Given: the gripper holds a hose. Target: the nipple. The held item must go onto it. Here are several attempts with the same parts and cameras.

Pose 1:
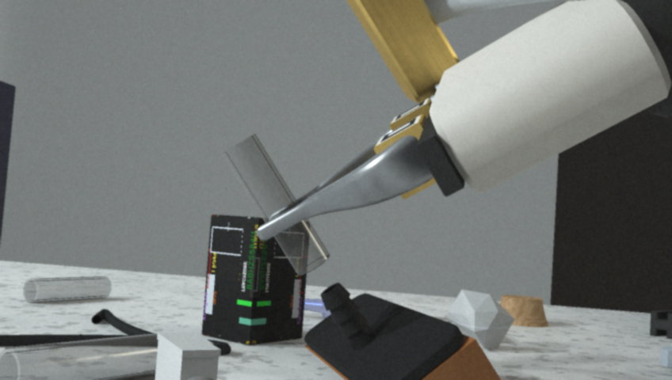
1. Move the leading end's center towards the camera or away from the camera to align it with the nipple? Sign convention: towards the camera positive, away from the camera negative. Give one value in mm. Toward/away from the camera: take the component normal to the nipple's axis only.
0.1
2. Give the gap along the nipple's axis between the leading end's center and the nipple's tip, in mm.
11.1 mm

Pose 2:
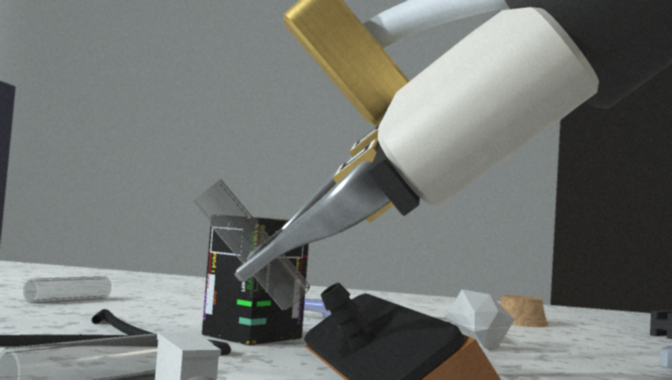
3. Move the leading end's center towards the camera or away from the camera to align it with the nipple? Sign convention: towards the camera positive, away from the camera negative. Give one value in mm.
5.8
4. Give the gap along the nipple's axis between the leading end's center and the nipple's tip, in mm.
3.1 mm

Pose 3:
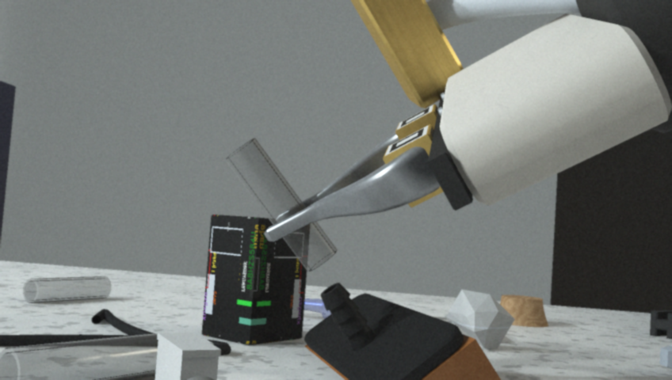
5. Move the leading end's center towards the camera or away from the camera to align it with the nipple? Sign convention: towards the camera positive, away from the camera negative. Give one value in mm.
5.9
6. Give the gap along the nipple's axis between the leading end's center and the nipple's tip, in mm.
9.4 mm

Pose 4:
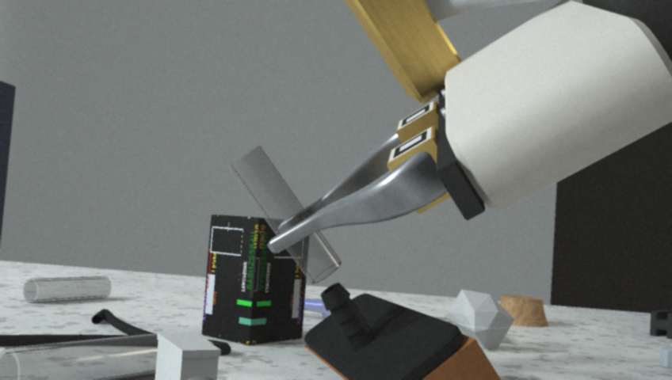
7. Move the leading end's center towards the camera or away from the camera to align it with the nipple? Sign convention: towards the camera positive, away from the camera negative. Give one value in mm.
-1.1
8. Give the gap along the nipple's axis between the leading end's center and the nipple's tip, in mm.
6.2 mm
